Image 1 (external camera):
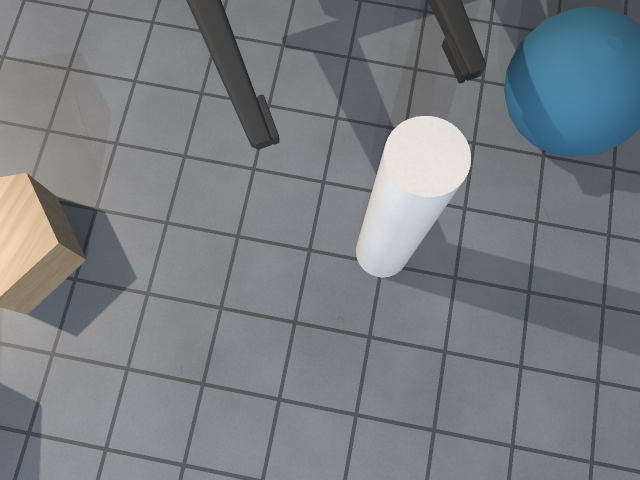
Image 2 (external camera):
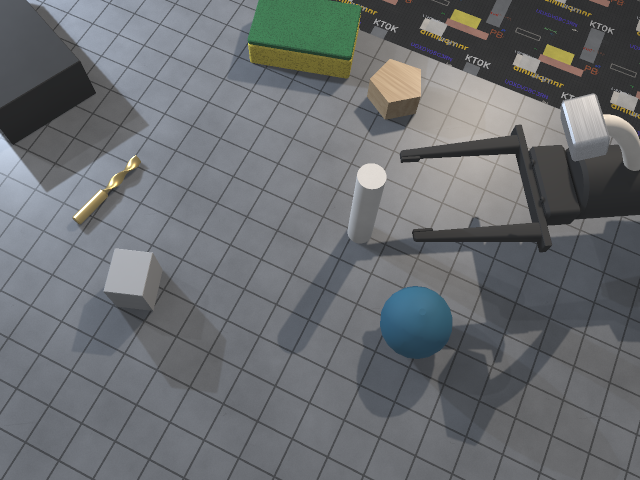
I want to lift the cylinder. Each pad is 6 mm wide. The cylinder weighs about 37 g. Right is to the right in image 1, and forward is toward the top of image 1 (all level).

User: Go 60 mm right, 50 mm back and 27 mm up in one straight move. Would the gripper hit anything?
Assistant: Yes
